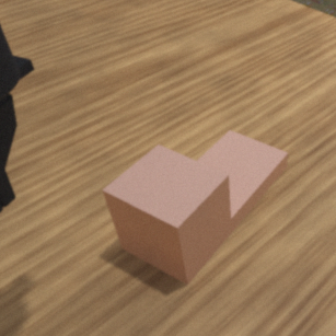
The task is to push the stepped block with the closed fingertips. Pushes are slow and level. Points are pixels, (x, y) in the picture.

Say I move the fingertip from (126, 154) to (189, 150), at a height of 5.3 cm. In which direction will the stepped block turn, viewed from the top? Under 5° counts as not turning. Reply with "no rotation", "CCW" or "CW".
CW
